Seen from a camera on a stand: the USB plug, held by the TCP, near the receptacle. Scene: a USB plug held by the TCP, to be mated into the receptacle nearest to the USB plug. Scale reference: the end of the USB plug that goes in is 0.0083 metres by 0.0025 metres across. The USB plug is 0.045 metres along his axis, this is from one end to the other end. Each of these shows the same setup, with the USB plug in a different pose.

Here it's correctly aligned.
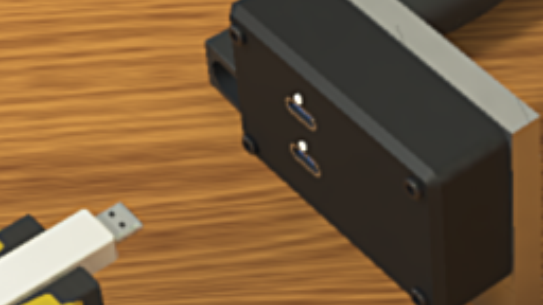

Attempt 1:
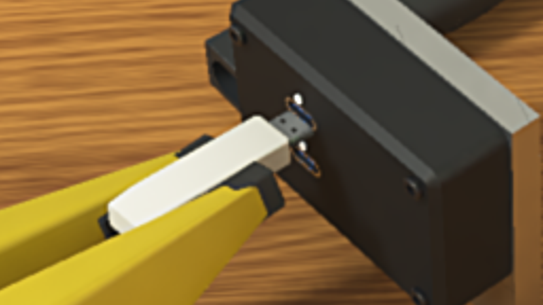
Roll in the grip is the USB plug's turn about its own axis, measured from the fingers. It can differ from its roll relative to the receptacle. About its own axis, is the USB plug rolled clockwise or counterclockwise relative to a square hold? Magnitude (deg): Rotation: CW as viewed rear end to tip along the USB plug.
clockwise, 18°
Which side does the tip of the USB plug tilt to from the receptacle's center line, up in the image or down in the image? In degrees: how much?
down, 1°
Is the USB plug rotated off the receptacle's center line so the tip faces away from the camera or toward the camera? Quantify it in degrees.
away, 4°
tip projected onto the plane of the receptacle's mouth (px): [307, 119]
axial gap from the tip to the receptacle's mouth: 2 mm

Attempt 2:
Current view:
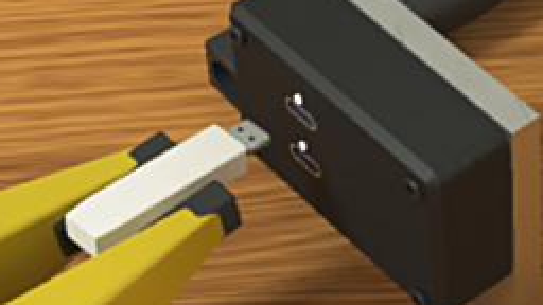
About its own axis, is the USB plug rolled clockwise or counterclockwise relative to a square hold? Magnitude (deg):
0°
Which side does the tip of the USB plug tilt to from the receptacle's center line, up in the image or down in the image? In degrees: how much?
0°
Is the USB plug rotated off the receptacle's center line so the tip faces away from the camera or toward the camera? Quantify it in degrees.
away, 5°
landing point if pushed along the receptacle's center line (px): [295, 109]
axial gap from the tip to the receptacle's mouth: 9 mm
